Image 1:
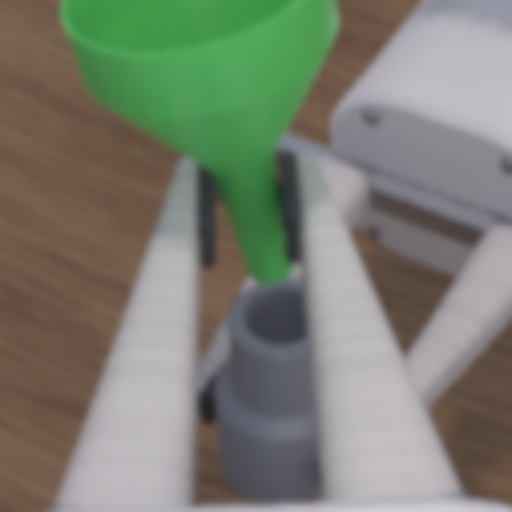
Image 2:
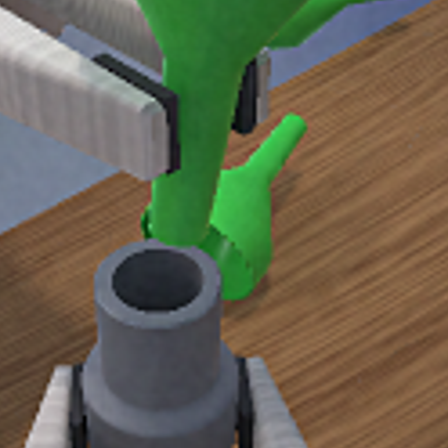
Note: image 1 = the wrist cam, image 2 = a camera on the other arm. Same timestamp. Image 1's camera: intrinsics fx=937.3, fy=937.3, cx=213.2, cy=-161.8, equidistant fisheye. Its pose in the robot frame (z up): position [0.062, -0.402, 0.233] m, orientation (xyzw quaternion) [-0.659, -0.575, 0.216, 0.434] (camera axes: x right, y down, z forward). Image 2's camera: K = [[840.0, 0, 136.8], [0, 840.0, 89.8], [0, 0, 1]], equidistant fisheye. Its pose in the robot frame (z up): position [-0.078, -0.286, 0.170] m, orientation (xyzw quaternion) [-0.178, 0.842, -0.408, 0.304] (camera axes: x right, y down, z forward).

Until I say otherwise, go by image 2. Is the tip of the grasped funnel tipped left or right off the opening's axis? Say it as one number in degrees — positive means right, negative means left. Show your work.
Tip at (177, 229)
30 mm back along its center line: (209, 24)
If it were straight, that would be at (175, 33)
The difference has a component of 35.0 px right
At about 8.46 px/mm, that's 35.0 / 8.46 = 4.1 mm
Its rear end leans asin(4.1 / 30) = 8° that way, so its tip points left
Answer: -8
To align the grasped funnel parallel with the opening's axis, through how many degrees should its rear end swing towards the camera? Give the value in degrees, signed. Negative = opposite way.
6
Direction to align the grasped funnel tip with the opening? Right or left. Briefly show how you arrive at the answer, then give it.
Tip at (177, 229), opening at (157, 279)
Gap along the axis ≈ 10.2 mm
Pushed straight in, it lands at (178, 283)
Its miss has a component of 20.3 px right
Scale that way ≈ 6.94 px/mm
Offset = 20.3 / 6.94 = 2.9 mm
Answer: left
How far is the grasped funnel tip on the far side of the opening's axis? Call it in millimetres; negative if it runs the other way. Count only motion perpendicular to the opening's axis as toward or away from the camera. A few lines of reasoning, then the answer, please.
Image 2: tip at (177, 229), opening at (157, 279)
Image 1: tip at (270, 267), opening at (282, 315)
Let g be the gap along the axis, d the offset away from image 2's camera, and s the offset to the right in image 2
s ≈ 2.9 mm
In image 2 it looks 6.7 mm out along the axis: 0.71 g + 0.7 d - 0.01 s = 6.7
In image 1 it looks 8.4 mm out along the axis: 0.65 g - 0.62 d + 0.45 s = 8.4
Solving: g = 10.2 mm, d = -0.7 mm
Answer: -0.7
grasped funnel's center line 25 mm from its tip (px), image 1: (240, 159)
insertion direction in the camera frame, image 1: [0.05, 0.94, 0.35]
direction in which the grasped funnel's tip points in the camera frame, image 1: [0.22, 0.92, 0.33]
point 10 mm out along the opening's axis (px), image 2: (156, 227)
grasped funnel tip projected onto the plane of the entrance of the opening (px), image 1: (271, 305)
